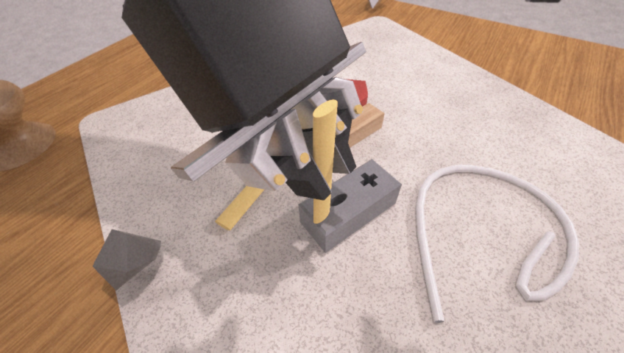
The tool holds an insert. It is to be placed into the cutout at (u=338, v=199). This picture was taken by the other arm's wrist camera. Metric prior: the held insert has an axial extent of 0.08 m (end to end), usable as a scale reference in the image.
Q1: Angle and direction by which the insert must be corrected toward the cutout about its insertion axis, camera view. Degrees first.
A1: 14° clockwise
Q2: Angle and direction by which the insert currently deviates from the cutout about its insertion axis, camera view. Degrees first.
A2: 14° counterclockwise
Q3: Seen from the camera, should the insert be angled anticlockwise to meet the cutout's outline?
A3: No
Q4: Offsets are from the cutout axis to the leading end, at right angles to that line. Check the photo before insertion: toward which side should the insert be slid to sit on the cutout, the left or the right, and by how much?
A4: The right, 10.0 mm
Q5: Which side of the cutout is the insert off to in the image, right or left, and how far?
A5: Left, 10.0 mm
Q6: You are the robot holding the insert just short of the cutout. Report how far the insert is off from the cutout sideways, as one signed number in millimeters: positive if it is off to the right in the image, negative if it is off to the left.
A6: -10.0 mm
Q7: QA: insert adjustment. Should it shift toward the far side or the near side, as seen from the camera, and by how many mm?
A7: Far side, 14.1 mm
